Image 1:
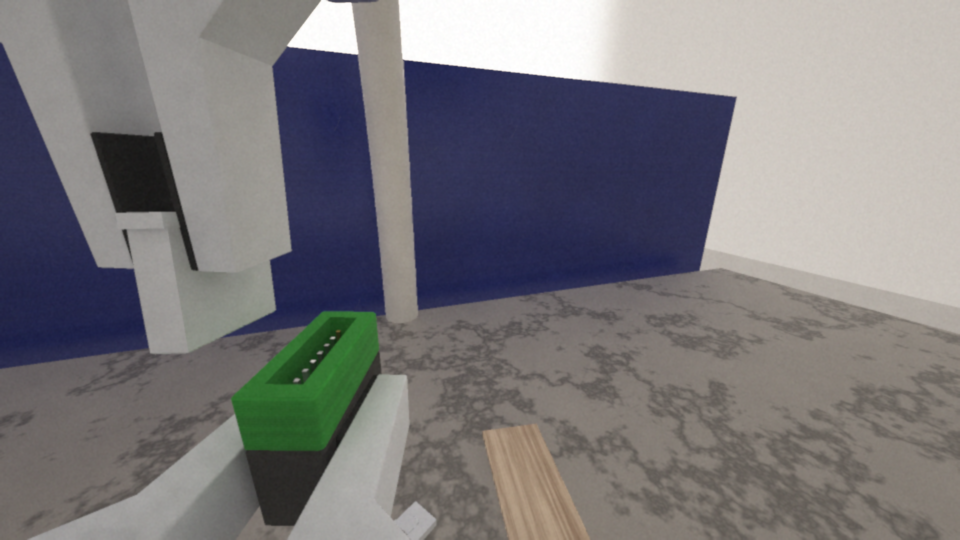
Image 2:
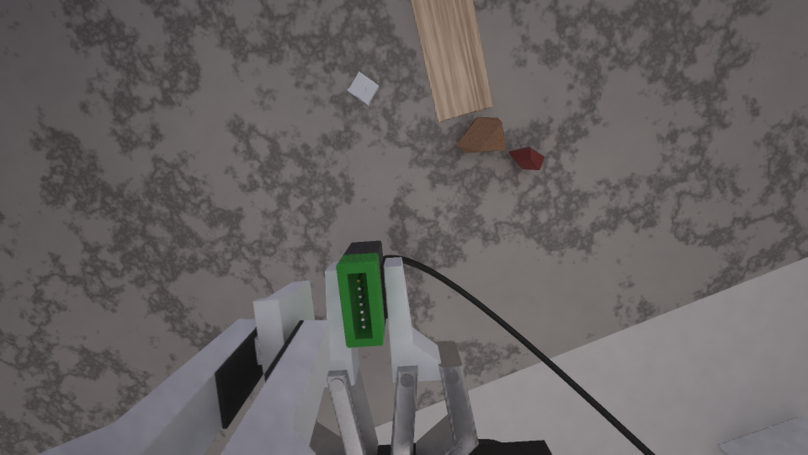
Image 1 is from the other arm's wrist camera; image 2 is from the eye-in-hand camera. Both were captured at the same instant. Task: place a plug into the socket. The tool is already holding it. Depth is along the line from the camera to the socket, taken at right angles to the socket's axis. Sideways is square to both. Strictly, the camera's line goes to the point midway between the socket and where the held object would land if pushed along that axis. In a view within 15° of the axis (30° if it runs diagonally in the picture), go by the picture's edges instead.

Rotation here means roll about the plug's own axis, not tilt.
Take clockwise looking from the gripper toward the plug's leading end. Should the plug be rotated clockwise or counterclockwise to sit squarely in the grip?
clockwise
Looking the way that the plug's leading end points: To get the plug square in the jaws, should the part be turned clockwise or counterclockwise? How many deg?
clockwise, 7 degrees
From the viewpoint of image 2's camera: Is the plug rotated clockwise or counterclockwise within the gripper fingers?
counterclockwise
